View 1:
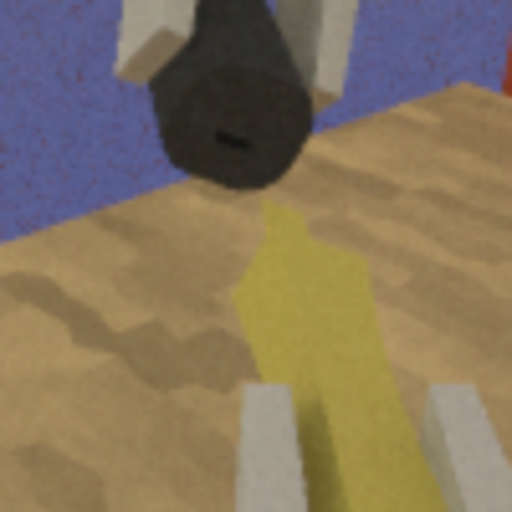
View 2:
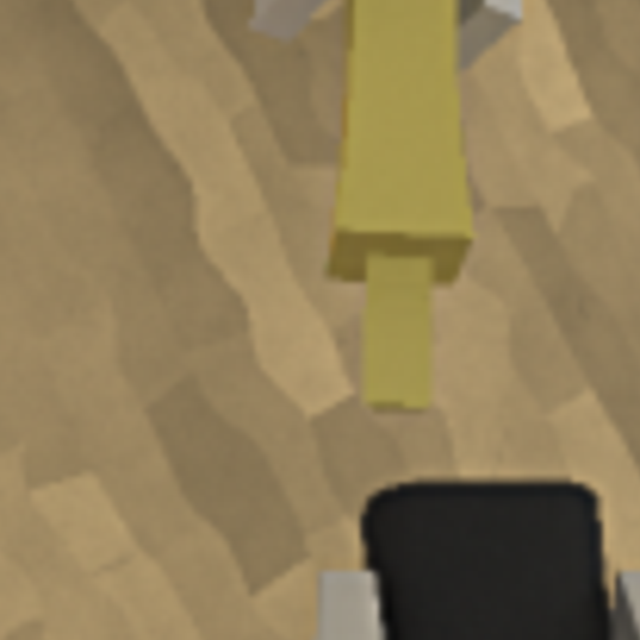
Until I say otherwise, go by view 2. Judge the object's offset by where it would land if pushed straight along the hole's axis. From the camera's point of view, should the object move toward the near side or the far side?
Toward the near side.

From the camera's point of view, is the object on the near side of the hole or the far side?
The far side.

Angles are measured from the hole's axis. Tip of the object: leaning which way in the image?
Left

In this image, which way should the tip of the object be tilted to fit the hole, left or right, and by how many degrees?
Right, 3 degrees

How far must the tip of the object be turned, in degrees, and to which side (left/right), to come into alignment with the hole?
3 degrees, right

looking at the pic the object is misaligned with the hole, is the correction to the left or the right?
to the right
